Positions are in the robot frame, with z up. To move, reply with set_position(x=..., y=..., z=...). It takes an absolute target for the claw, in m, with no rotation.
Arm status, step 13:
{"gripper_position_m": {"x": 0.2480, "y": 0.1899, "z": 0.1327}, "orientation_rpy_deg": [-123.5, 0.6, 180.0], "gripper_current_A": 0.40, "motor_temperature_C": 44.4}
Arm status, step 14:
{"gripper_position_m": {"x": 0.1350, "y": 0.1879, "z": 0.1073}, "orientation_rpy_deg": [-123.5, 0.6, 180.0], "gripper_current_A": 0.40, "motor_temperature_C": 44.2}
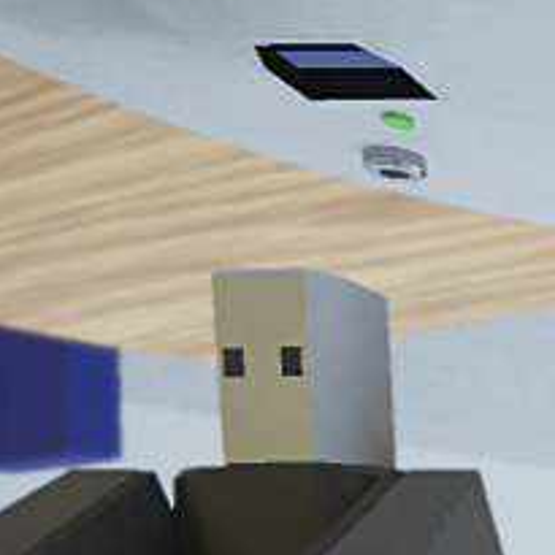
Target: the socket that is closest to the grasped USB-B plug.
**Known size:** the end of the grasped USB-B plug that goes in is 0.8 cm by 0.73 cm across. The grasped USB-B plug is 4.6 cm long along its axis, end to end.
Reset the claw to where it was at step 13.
set_position(x=0.2480, y=0.1899, z=0.1327)
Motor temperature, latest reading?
44.2 C
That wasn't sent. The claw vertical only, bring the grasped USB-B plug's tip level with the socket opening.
set_position(x=0.1350, y=0.1879, z=0.0950)
